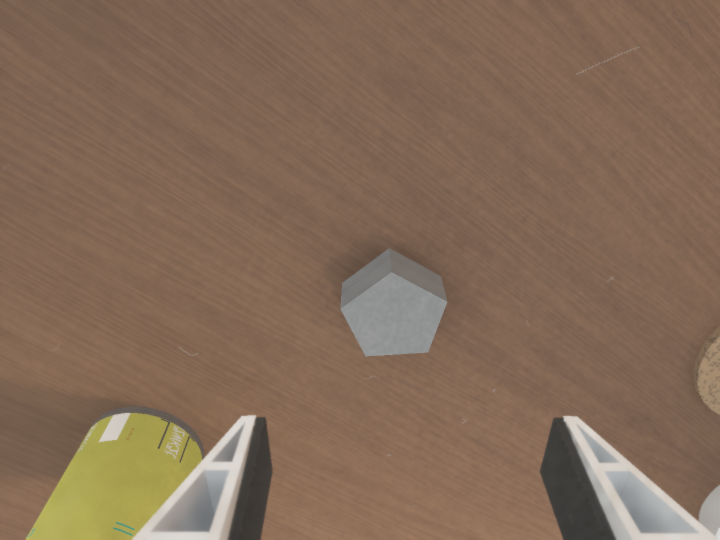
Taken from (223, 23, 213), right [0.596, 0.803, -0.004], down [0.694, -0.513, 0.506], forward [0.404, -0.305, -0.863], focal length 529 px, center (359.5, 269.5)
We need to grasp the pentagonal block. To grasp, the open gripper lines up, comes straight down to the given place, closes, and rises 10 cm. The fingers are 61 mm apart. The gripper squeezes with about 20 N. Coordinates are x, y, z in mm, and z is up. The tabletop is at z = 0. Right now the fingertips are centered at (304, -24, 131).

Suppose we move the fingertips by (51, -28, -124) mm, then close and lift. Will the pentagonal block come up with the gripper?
Yes

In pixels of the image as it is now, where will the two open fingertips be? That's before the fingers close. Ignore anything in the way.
(337, 323) and (464, 323)

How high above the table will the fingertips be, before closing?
8 mm
